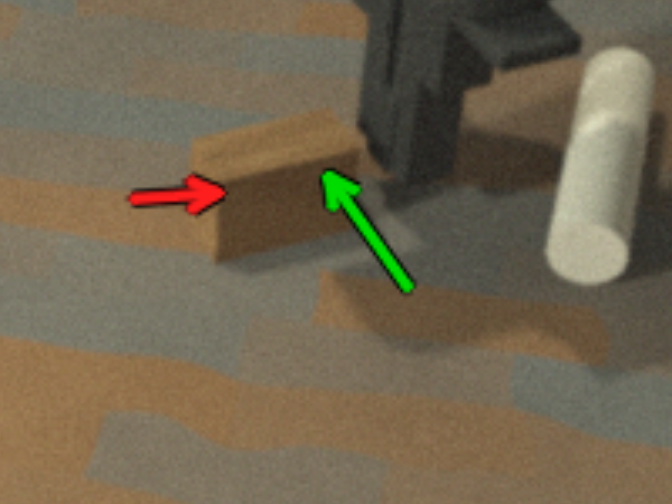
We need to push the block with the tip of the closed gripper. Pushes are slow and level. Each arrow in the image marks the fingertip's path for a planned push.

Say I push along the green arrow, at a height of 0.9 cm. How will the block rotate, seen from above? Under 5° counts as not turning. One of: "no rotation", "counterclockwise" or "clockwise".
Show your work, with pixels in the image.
The push goes from [407, 286] to [328, 176].
In the image, it goes mostly up.
The center of mass is at [272, 185]. Projected to the push's height, it's at [271, 203].
The push's line passes right of the center of mass.
Pushing up, right of the center of mass, turns it counterclockwise.
Answer: counterclockwise
